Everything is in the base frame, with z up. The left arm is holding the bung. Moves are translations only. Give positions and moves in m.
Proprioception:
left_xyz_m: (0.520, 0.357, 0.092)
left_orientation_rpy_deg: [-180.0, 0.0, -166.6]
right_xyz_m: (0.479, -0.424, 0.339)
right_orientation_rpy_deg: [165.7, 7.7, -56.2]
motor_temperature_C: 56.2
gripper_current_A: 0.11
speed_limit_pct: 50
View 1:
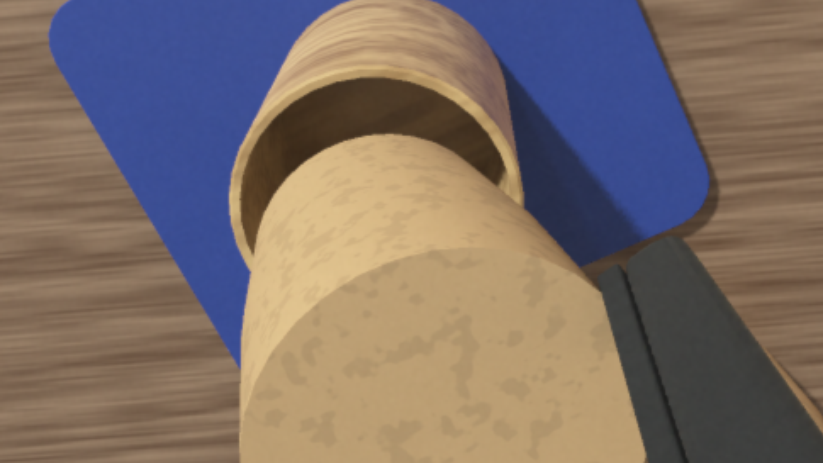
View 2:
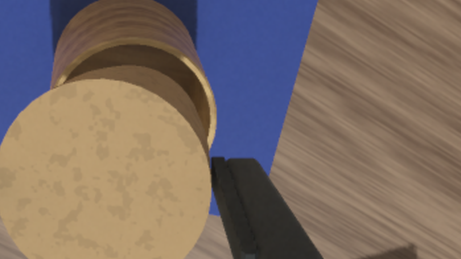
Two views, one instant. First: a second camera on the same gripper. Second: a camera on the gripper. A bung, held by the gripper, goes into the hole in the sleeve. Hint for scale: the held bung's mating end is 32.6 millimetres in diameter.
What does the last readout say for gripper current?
0.11 A
